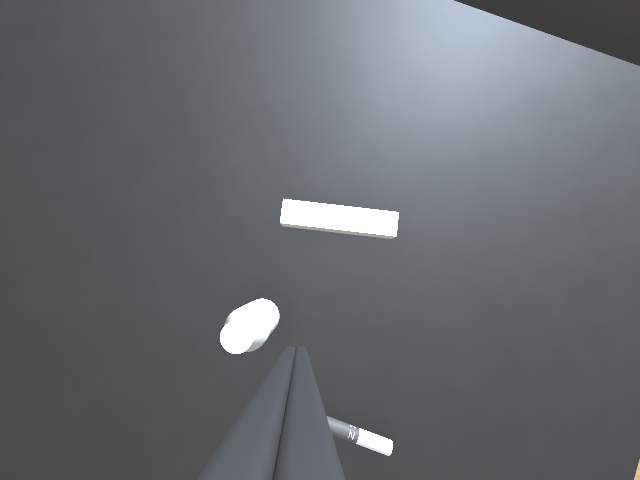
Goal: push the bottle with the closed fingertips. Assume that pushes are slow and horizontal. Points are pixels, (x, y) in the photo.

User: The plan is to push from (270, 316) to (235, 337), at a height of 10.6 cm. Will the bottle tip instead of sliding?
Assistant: Yes
